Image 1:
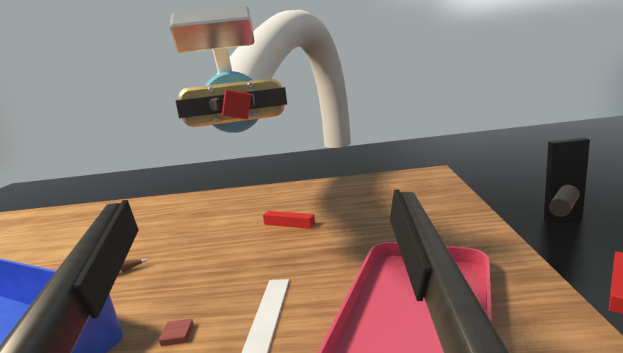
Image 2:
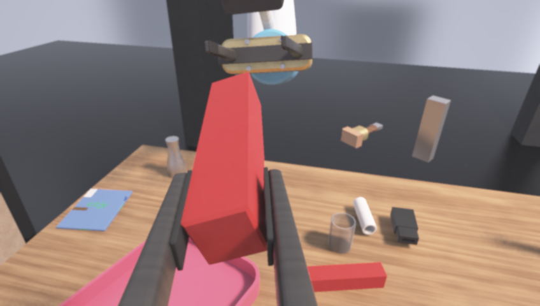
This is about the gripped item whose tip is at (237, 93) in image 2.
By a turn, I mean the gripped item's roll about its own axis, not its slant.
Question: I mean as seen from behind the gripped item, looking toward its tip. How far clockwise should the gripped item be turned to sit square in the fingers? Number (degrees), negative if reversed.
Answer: +17
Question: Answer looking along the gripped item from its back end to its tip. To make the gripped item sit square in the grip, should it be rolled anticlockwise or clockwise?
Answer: clockwise
